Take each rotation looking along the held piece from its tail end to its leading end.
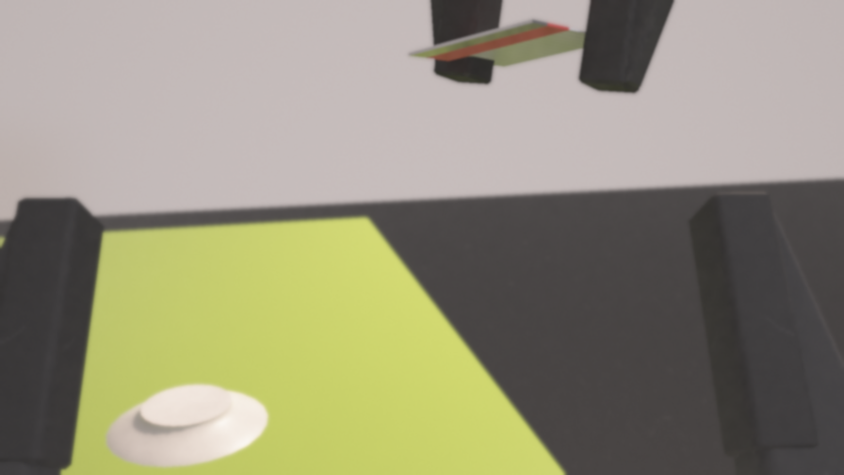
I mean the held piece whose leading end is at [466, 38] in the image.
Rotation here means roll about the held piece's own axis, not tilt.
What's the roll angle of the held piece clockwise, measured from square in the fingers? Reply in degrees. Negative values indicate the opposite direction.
13.0
